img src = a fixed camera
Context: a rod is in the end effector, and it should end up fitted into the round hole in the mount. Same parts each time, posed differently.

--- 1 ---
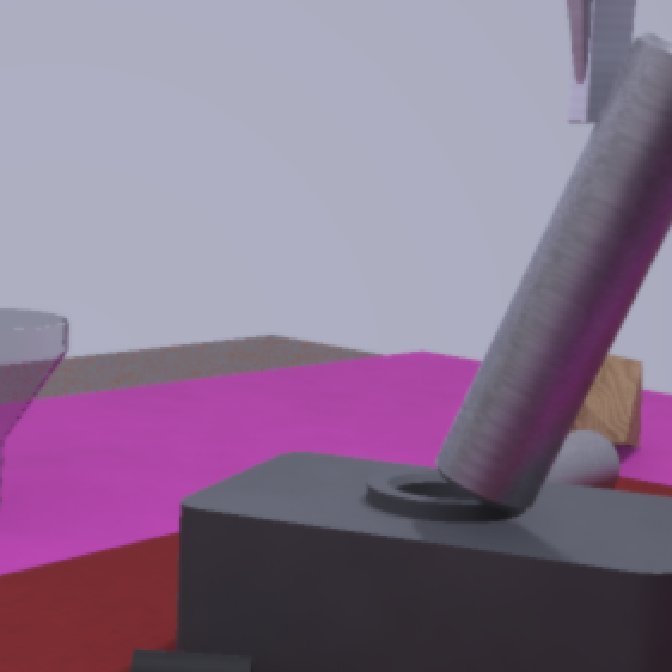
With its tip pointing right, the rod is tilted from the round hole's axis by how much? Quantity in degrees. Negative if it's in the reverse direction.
-21.1
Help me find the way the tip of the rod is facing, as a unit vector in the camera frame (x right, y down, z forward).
[-0.36, 0.89, 0.30]

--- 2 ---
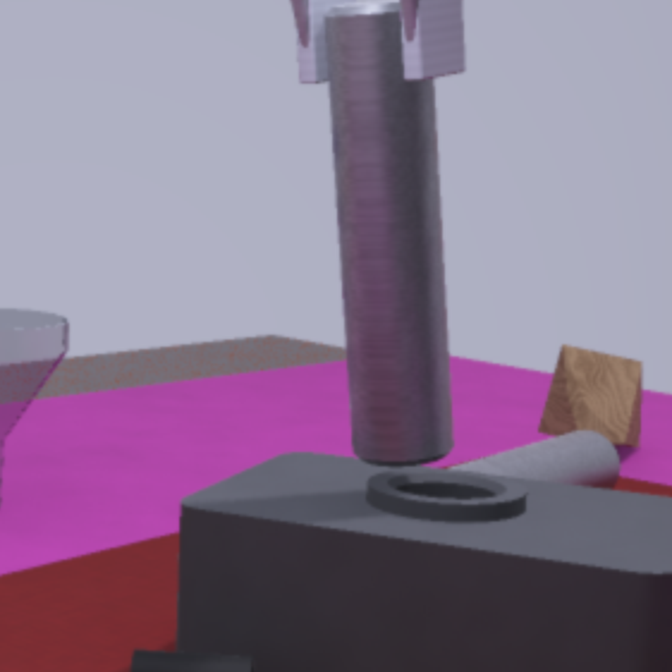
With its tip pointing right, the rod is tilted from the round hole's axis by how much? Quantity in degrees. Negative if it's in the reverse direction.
+6.0
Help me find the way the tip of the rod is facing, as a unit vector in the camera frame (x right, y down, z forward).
[0.10, 0.97, 0.21]

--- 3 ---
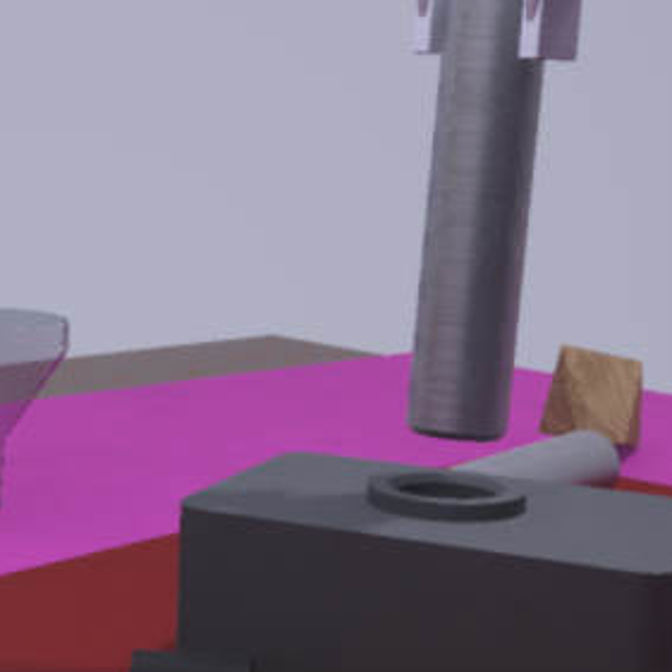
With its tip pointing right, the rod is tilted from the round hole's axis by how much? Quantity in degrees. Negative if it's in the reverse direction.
-2.3
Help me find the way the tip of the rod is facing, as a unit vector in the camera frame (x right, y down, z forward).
[-0.07, 0.99, 0.11]

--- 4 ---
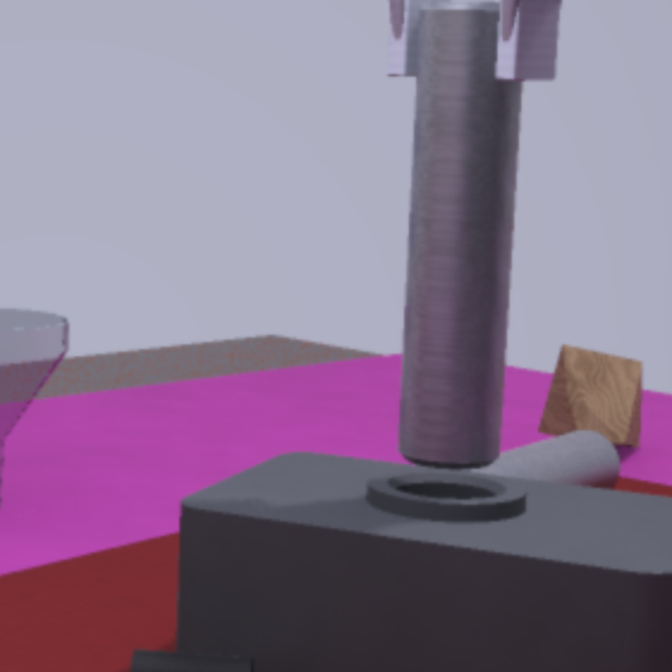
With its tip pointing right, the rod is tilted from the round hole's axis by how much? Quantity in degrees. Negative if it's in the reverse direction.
0.0
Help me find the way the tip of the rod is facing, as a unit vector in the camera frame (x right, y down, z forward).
[-0.02, 0.98, 0.18]

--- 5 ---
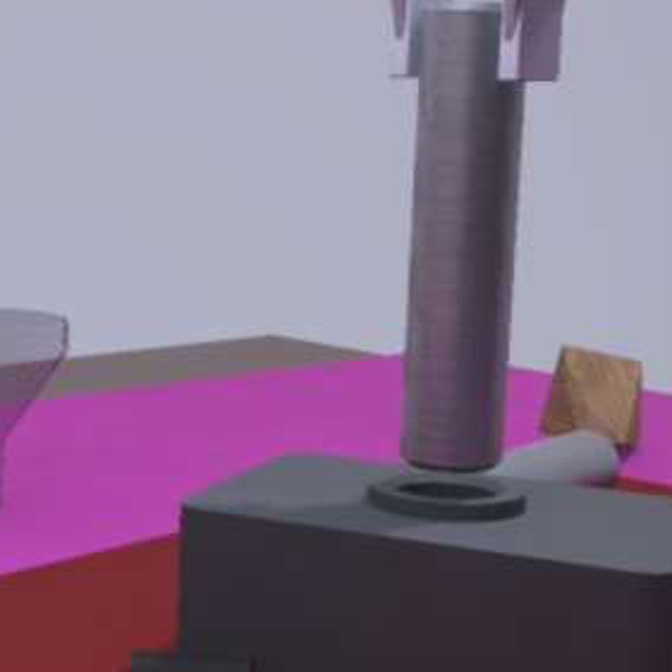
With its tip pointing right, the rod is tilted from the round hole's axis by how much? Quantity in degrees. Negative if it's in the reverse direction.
0.0
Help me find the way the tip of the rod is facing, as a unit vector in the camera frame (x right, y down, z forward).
[-0.02, 0.98, 0.18]
